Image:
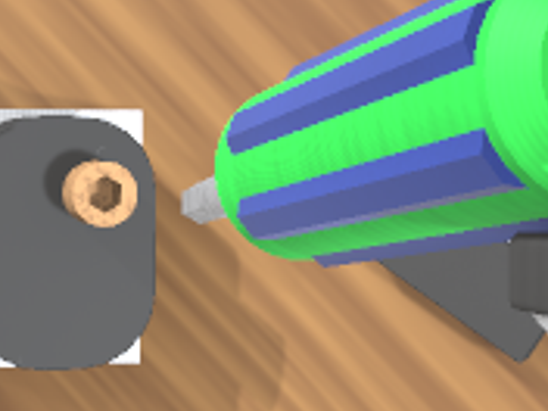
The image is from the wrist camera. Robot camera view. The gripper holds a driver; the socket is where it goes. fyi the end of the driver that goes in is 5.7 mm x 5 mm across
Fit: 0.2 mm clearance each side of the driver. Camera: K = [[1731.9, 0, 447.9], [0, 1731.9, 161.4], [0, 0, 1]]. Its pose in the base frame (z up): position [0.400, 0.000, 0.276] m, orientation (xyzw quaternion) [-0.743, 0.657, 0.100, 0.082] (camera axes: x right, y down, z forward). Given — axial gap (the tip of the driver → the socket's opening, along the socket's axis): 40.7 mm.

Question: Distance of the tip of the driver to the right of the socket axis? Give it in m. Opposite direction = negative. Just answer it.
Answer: 0.0039
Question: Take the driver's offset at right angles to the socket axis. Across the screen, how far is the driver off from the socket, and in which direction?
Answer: 3.9 mm to the right
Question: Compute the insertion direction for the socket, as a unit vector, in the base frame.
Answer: [-0.07, 0.62, -0.78]
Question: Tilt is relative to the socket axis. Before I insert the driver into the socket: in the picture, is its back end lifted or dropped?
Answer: Lifted
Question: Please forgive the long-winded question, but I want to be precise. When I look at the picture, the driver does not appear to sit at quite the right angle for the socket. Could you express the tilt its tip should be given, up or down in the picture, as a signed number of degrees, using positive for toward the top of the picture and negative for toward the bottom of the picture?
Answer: +7°
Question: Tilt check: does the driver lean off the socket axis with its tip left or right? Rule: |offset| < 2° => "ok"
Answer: ok
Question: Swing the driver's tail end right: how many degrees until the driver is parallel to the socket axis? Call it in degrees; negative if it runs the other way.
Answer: 0
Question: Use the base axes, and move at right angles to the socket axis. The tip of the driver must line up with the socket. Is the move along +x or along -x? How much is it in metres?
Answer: -x, 0.0004 m
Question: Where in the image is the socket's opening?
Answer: [105, 194]
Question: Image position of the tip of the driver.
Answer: [199, 203]
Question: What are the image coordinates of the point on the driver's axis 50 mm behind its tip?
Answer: [316, 166]
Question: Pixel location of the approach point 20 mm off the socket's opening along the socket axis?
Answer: [135, 198]
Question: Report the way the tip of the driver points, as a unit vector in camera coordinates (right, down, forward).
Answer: [-0.39, 0.10, 0.91]
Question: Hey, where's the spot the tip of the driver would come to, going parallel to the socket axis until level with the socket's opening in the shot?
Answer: [129, 193]
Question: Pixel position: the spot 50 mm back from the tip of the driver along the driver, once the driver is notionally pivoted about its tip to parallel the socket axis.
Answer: [320, 219]
